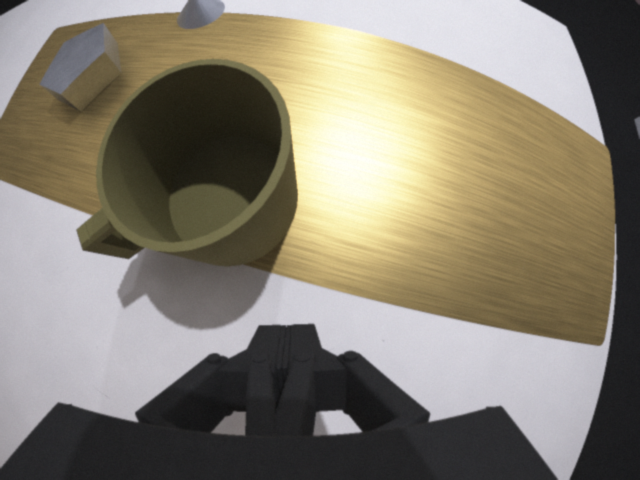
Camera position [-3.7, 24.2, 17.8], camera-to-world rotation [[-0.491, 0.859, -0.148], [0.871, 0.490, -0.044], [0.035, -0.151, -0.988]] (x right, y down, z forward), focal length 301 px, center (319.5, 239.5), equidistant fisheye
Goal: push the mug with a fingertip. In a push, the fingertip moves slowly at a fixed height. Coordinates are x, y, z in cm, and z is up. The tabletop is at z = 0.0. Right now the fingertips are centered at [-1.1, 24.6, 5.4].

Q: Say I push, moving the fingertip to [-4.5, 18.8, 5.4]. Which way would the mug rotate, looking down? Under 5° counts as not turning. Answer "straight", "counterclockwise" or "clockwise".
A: straight

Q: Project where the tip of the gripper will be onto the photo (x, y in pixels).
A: [213, 205]

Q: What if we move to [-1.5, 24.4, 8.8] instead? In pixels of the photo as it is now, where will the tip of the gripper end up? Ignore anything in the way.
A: [279, 350]

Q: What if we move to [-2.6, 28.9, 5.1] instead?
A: [391, 357]

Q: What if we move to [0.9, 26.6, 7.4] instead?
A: [306, 423]

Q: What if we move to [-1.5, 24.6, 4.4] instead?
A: [293, 332]
